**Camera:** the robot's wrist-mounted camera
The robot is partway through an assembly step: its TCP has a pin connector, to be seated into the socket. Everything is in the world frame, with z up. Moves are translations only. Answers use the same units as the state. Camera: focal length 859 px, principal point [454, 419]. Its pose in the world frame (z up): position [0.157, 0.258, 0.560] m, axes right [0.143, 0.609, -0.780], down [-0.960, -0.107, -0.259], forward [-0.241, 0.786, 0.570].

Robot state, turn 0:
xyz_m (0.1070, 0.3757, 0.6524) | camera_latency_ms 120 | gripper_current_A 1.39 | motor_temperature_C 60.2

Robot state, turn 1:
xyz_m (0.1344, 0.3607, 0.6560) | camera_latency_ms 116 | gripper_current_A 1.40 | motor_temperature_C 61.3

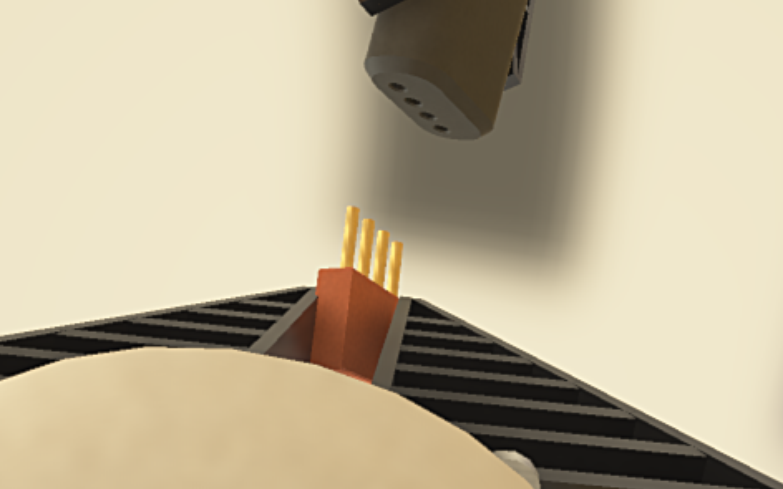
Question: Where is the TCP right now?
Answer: (0.1344, 0.3607, 0.6560)

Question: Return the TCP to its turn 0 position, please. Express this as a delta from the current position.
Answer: (-0.0274, 0.0150, -0.0036)

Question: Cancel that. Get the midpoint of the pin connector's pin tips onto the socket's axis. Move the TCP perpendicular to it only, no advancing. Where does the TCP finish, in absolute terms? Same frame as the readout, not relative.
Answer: (0.1328, 0.3655, 0.6580)

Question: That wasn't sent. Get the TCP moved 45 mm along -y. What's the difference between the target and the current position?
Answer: (0.0000, -0.0450, 0.0000)
